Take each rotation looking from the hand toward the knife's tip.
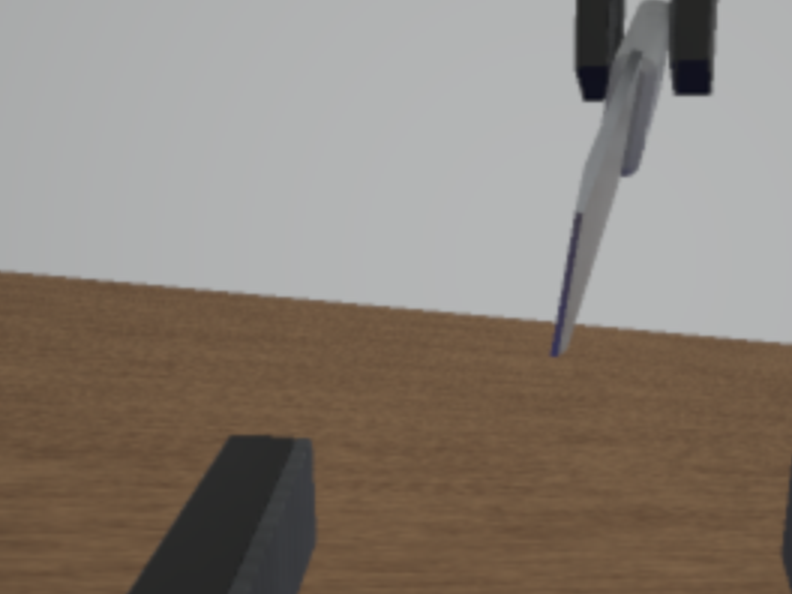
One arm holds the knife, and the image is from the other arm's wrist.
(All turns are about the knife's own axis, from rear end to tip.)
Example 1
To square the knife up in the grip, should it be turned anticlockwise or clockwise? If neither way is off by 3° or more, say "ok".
clockwise
